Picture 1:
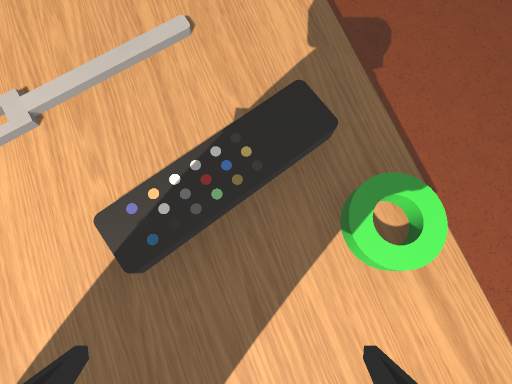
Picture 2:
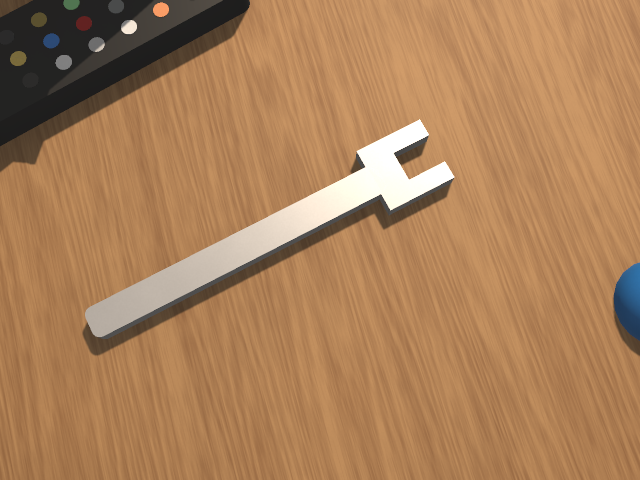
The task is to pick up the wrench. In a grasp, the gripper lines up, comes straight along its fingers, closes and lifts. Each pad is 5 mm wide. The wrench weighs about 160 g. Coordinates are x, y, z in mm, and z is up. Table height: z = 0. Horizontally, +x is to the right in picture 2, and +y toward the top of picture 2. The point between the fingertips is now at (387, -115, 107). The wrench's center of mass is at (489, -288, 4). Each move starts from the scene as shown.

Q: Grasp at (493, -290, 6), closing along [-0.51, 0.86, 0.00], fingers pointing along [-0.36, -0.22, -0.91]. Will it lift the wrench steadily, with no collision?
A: Yes.

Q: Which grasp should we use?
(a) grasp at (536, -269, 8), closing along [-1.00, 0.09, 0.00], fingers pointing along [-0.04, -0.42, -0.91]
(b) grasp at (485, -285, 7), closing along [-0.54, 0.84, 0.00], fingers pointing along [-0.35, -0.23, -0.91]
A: (b)

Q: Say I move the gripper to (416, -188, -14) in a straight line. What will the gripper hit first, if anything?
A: The remote

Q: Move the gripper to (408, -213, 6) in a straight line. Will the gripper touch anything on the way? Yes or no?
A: Yes

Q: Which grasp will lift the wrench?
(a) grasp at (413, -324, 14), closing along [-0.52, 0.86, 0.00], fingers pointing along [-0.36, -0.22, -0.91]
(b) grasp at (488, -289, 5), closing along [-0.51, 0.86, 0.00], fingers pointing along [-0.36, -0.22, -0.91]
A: (b)

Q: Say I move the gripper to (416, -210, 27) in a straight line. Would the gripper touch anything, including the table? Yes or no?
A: No
